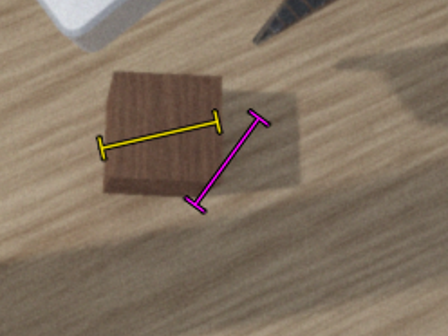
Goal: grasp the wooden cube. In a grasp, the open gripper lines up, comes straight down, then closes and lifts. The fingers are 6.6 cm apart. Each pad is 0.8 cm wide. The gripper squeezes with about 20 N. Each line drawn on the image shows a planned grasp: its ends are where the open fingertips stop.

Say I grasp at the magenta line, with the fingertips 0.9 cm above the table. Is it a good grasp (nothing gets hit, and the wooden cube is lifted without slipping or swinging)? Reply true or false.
false
